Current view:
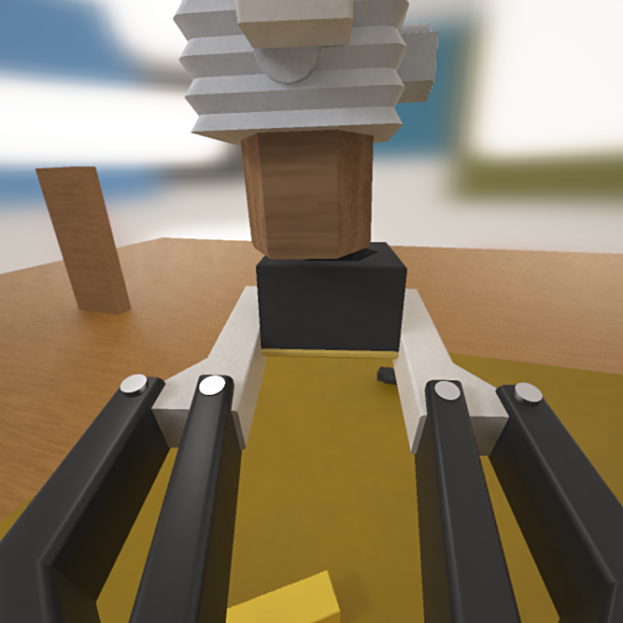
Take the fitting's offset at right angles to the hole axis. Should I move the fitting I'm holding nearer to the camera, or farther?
I should move it farther.

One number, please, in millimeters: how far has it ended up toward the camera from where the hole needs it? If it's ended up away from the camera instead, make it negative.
+20 mm

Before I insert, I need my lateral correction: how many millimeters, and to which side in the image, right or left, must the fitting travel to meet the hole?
5 mm, right

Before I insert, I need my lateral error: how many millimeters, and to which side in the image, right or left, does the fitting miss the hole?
5 mm, left

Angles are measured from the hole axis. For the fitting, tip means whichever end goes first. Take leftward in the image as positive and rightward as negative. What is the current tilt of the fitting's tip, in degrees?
-2°

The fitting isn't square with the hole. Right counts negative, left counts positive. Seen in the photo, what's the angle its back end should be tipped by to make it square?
-2°
